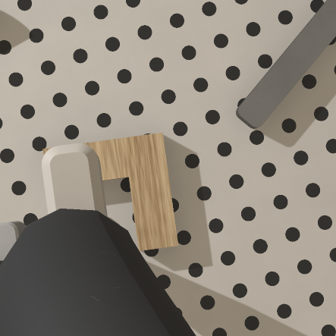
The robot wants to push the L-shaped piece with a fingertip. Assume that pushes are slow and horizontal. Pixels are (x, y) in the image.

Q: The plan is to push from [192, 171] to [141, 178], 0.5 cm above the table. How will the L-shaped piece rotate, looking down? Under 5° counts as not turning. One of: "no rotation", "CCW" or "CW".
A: no rotation
